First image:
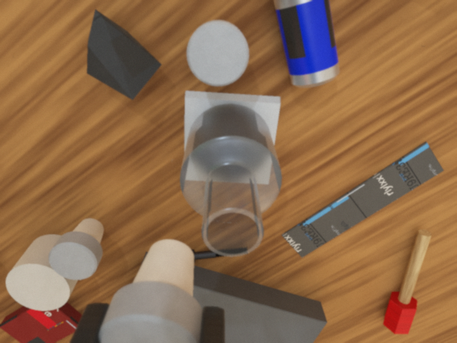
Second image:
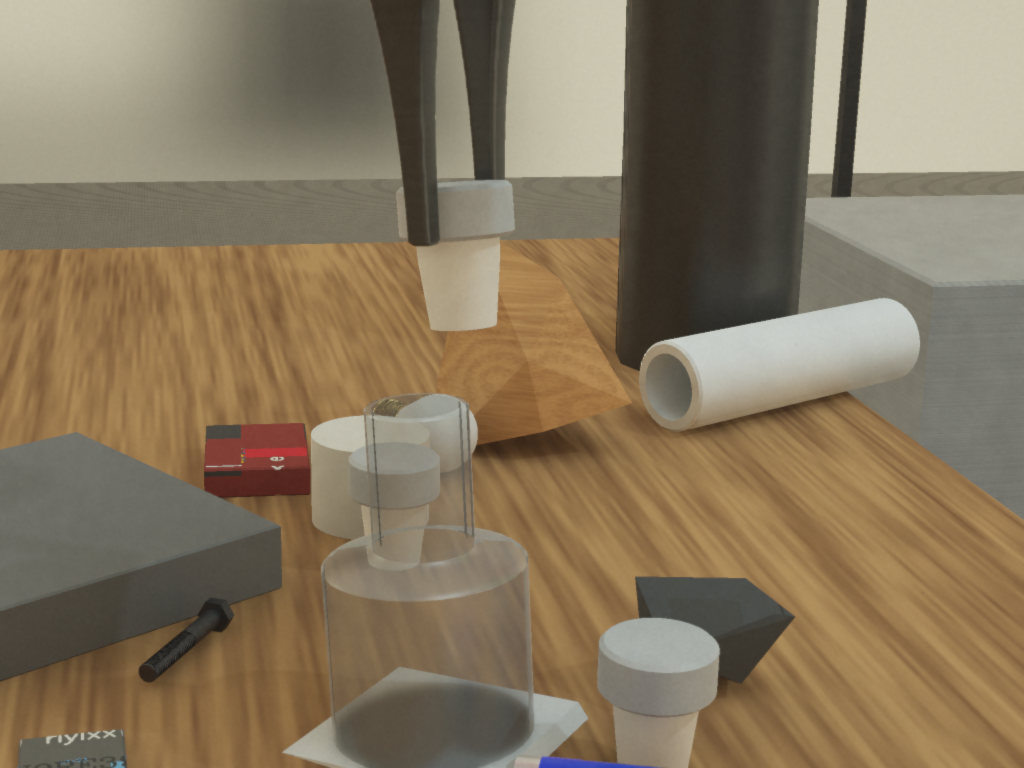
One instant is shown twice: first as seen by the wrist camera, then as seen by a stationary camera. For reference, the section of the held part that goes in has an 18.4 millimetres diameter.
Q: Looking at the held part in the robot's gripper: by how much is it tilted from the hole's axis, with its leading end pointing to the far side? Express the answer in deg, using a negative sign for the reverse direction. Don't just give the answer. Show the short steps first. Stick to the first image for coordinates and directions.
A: Leading end at (171, 255)
20 mm back along its center line: (158, 308)
If it were straight, that would be at (162, 306)
The difference has a component of 3.2 px to the far side
At about 2.4 px/mm, that's 3.2 / 2.4 = 1.3 mm
Its back end leans asin(1.3 / 20) = 4° that way, so its leading end points to the near side
Answer: -4
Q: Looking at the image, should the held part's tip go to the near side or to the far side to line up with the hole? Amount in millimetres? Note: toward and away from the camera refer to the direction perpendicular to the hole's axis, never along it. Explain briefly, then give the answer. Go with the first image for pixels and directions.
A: The first image: leading end at (171, 255), hole at (232, 234)
The second image: leading end at (463, 326), hole at (416, 406)
Let g be the gap along the axis, d the offset away from the first image's camera, and s the offset to the right in the first image
s ≈ -20.6 mm
In the first image it looks 6.4 mm out along the axis: 0.64 g + 0.76 d + 0.09 s = 6.4
In the second image it looks 17.4 mm out along the axis: 0.96 g + 0.15 d - 0.22 s = 17.4
Solving: g = 13.5 mm, d = -0.5 mm
Answer: far side, 0.5 mm
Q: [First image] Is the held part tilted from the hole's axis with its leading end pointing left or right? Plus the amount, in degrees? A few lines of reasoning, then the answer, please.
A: Leading end at (171, 255)
20 mm back along its center line: (158, 308)
If it were straight, that would be at (162, 306)
The difference has a component of 4.8 px left
At about 3.58 px/mm, that's 4.8 / 3.58 = 1.3 mm
Its back end leans asin(1.3 / 20) = 4° that way, so its leading end points right
Answer: right, 4°
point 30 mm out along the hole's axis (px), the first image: (235, 300)
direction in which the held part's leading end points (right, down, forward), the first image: [0.06, -0.55, 0.83]
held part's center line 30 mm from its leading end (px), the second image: (454, 192)
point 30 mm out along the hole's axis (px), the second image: (408, 269)
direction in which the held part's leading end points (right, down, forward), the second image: [0.06, 0.98, 0.17]
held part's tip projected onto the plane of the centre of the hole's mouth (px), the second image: (466, 383)
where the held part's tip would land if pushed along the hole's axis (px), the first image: (176, 229)
